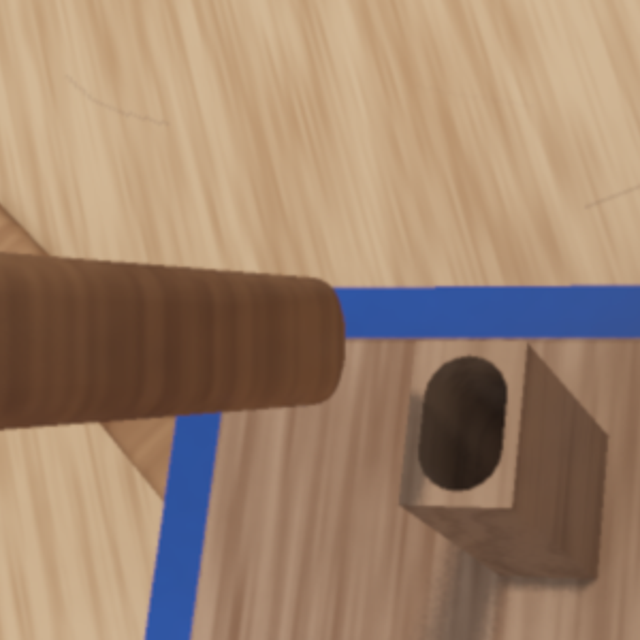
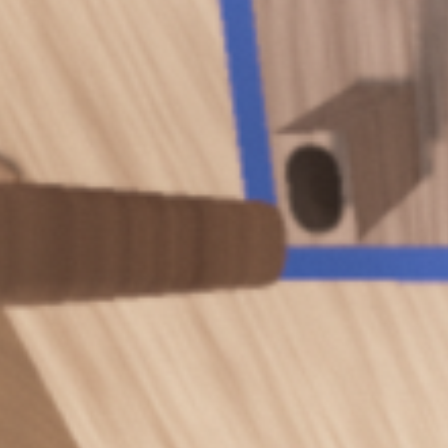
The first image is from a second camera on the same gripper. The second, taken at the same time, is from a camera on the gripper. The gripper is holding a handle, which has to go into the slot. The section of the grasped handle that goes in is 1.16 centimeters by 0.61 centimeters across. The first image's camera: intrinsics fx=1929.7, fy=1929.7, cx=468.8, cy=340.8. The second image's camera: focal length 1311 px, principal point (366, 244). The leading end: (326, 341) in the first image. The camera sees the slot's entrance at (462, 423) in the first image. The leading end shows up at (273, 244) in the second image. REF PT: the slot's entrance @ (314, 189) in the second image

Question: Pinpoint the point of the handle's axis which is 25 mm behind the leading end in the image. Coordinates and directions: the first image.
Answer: (205, 341)
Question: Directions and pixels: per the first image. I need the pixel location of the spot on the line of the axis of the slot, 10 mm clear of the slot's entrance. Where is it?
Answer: (433, 396)
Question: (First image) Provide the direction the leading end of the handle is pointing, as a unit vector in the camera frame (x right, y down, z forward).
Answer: [0.31, 0.00, 0.95]
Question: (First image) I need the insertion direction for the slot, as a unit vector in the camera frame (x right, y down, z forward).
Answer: [0.29, 0.31, 0.91]
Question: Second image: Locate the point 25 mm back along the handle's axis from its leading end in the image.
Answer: (192, 244)
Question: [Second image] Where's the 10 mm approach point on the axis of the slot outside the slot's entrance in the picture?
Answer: (291, 207)
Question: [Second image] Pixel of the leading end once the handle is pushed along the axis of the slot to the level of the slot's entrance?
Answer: (341, 188)
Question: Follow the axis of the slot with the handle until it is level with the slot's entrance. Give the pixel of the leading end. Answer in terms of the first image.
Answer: (422, 422)
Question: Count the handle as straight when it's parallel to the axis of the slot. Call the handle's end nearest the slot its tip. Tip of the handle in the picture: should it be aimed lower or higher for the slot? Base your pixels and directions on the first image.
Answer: lower
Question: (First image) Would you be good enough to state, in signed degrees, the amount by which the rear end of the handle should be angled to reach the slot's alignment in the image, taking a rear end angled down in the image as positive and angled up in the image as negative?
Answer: -18°
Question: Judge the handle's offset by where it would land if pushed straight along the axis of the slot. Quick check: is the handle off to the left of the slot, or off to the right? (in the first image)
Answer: It's off to the left.
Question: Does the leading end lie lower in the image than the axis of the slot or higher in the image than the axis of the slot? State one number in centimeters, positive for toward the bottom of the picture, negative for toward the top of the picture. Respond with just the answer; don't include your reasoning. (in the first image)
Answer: 0.0
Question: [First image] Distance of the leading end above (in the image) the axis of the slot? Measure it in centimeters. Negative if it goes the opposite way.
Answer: 0.0
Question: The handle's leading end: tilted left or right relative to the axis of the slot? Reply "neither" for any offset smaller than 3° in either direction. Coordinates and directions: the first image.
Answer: neither
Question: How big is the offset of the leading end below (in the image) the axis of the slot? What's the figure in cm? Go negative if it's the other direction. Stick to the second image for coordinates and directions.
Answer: 0.0
